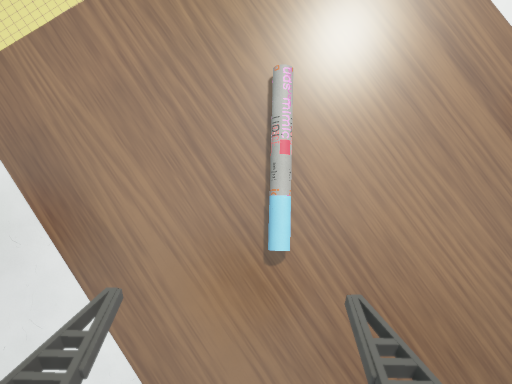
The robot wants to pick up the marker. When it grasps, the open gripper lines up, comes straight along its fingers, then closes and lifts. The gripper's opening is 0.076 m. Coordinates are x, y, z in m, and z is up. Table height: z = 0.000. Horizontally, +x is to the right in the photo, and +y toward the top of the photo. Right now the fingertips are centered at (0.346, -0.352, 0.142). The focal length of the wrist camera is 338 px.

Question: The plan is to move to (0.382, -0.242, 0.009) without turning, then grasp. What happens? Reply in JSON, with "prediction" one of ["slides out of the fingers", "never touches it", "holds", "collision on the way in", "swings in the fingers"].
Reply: {"prediction": "holds"}
